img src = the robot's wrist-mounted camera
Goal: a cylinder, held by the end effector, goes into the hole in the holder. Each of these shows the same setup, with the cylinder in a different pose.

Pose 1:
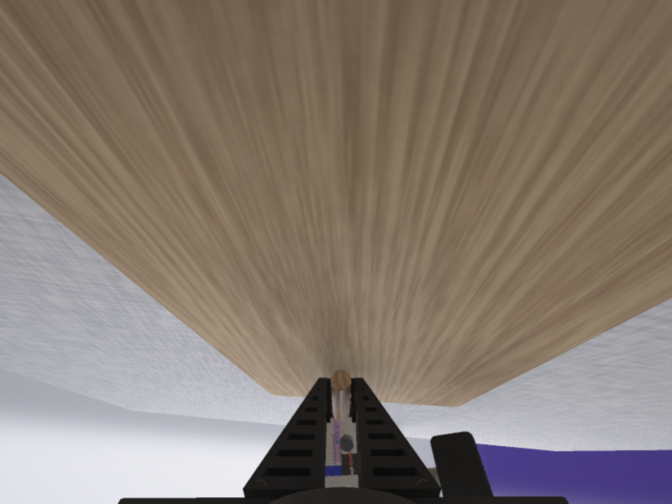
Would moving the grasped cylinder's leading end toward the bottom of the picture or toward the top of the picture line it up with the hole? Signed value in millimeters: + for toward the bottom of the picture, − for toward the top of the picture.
4.3
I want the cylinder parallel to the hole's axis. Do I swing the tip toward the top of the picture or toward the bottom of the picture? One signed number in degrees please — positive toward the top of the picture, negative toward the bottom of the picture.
0
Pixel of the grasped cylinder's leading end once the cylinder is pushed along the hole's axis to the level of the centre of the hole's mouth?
(341, 435)

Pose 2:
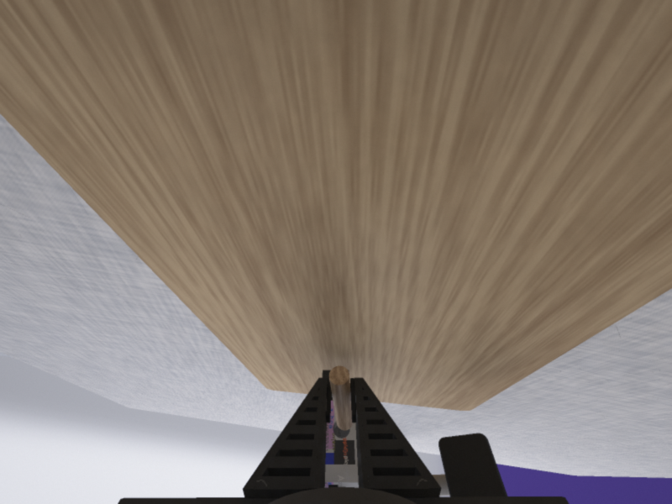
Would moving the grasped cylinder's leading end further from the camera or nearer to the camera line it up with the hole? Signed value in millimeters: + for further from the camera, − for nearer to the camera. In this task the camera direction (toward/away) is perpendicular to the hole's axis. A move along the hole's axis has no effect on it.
0.5
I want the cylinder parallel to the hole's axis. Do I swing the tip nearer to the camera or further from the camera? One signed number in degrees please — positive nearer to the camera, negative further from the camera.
-6
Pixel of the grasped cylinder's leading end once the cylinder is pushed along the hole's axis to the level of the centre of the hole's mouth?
(344, 429)

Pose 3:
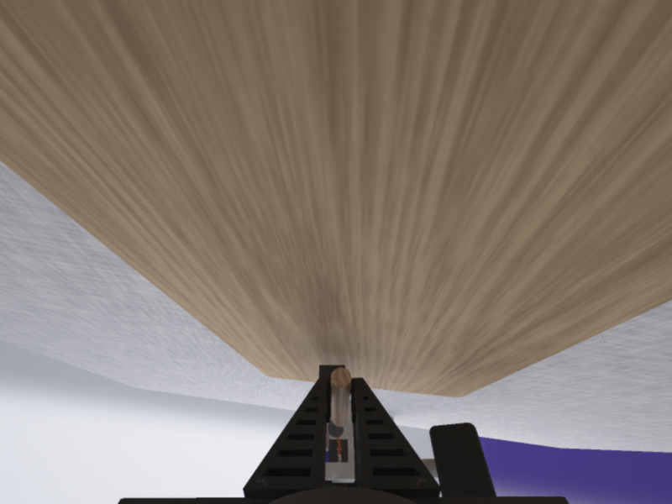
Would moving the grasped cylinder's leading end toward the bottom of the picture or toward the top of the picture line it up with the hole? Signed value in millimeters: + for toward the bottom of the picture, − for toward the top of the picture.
0.1
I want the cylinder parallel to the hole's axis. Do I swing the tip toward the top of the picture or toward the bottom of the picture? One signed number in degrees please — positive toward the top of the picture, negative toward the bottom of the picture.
7
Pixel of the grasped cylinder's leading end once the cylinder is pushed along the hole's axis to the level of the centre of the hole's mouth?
(340, 427)

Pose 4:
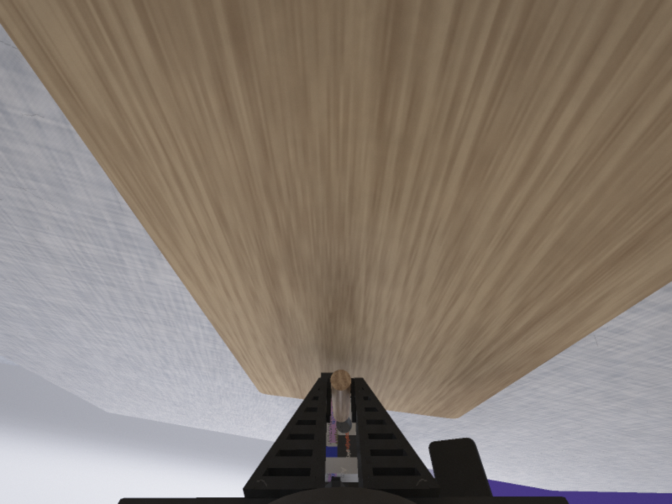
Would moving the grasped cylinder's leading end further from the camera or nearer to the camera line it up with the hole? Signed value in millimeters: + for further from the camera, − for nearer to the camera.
2.2
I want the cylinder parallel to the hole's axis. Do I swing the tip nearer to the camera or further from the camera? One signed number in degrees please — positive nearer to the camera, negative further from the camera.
5
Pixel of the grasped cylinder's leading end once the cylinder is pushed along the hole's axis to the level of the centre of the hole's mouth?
(339, 427)

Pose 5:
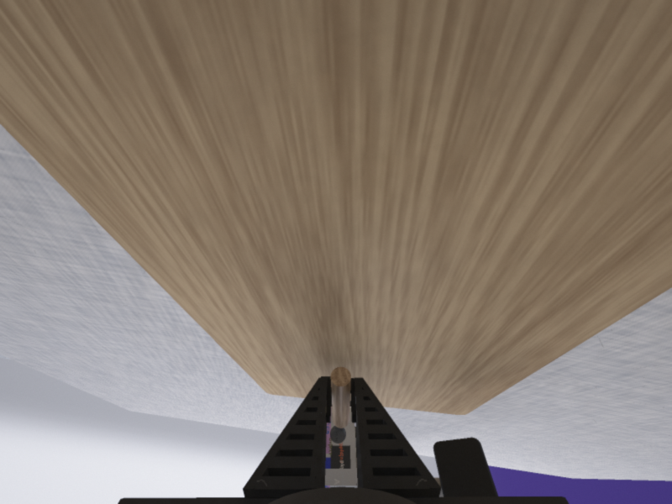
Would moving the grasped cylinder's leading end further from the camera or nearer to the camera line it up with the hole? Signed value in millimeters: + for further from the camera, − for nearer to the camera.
-0.1
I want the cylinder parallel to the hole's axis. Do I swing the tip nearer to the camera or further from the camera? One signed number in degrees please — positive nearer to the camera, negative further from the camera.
-3
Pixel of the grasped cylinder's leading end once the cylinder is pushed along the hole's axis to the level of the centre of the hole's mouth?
(341, 433)

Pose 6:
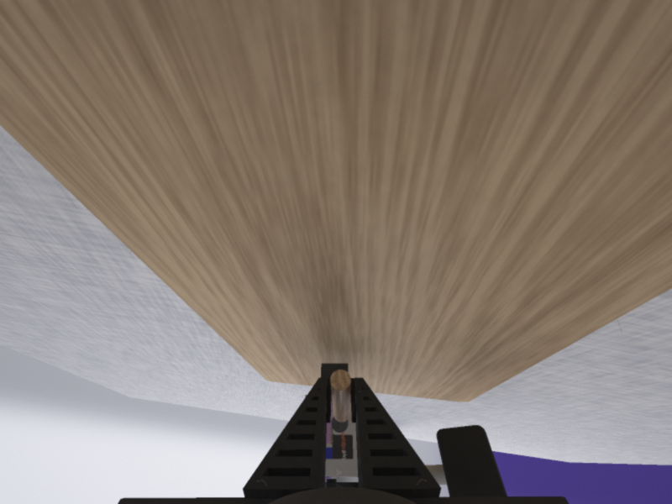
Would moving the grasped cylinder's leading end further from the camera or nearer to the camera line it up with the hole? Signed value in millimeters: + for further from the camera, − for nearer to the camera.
-2.0
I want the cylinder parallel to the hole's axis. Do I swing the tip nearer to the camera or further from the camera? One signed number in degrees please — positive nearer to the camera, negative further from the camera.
0
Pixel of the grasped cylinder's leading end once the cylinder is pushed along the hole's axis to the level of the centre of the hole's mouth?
(341, 418)

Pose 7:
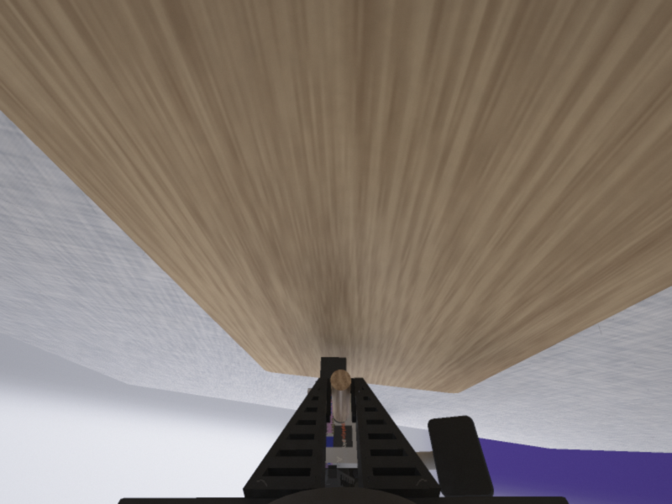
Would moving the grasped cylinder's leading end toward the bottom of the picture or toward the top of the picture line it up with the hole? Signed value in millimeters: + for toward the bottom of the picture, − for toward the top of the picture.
-4.2
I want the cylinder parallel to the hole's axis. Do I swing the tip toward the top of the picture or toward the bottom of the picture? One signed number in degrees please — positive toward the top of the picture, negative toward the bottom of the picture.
2
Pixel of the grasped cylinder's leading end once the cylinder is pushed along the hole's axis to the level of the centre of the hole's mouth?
(340, 422)

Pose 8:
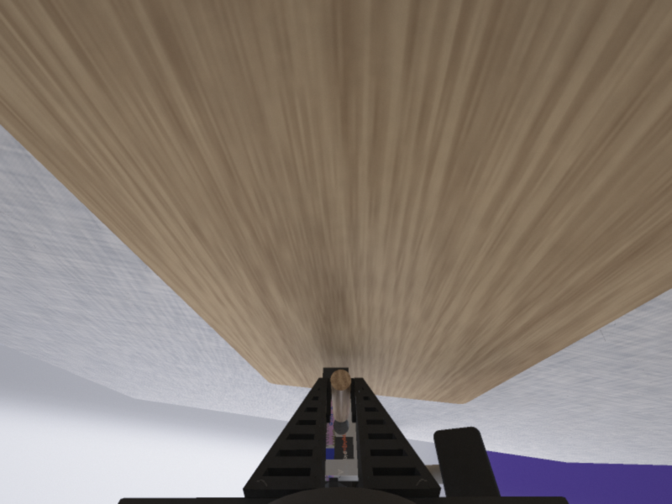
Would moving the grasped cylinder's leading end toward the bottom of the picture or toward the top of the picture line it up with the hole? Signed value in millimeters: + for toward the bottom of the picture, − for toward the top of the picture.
0.0
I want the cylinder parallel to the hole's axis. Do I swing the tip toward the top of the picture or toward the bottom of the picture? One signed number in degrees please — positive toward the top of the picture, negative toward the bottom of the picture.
0
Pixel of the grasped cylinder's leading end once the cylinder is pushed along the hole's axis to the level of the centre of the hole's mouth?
(341, 425)
